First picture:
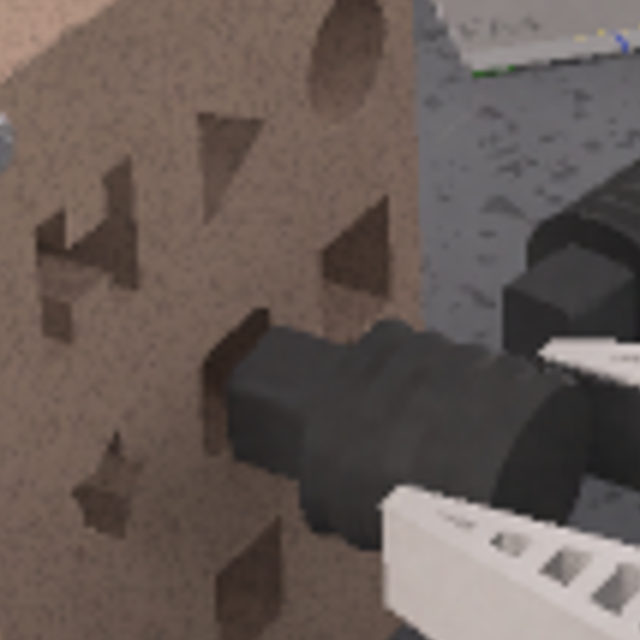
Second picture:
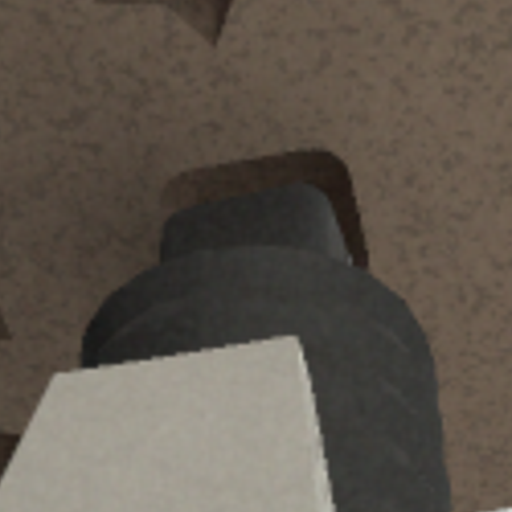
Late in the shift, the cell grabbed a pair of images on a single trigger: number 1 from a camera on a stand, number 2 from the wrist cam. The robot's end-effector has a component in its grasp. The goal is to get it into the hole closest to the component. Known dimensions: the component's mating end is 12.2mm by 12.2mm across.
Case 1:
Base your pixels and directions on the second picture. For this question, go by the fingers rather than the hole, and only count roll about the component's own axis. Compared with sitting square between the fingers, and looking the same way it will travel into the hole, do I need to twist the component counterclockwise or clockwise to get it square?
clockwise
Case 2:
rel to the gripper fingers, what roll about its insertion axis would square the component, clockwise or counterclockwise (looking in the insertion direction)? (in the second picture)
clockwise
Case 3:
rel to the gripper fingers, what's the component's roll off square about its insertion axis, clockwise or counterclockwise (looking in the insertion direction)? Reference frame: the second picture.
counterclockwise
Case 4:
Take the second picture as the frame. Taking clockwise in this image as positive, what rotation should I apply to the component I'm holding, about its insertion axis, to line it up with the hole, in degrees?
+5°
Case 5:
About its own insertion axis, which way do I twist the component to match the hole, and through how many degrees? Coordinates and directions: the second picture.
Clockwise, through 5 degrees.
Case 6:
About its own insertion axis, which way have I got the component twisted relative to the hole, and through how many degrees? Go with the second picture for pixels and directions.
Counterclockwise, through 5 degrees.
